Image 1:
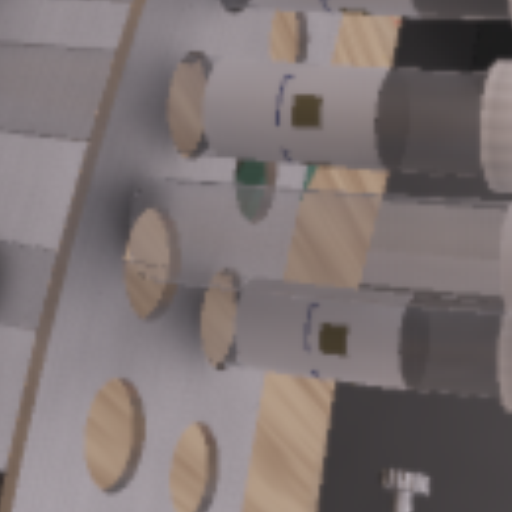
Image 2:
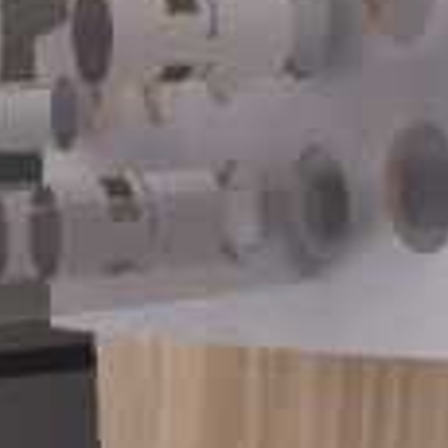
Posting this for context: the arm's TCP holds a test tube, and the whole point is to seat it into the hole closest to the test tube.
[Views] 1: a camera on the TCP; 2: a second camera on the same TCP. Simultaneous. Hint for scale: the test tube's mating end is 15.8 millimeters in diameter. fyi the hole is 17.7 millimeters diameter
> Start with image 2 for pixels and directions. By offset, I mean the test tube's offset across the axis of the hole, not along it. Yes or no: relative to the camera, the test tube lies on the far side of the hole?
Yes

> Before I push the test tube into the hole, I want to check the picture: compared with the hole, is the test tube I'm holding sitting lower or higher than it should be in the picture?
lower

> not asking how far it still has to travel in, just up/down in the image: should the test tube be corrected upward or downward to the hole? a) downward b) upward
b
